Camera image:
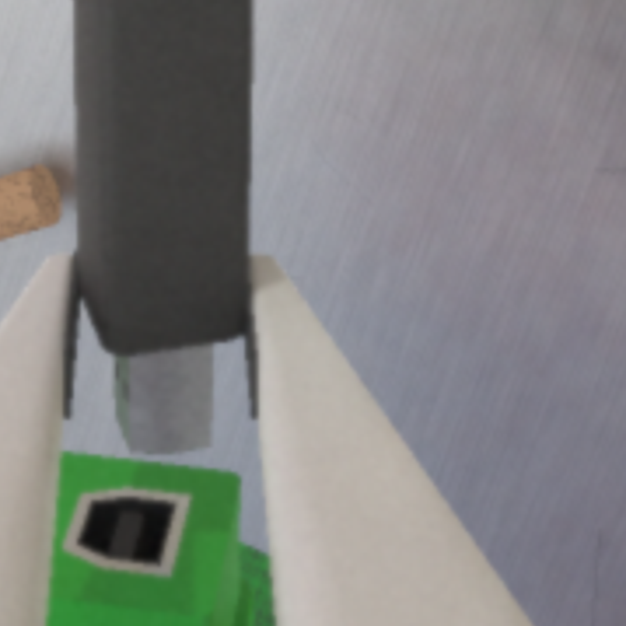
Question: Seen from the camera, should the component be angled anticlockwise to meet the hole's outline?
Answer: No

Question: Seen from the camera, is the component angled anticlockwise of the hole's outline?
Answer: Yes

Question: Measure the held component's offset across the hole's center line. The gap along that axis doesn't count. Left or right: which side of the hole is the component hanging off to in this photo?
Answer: right
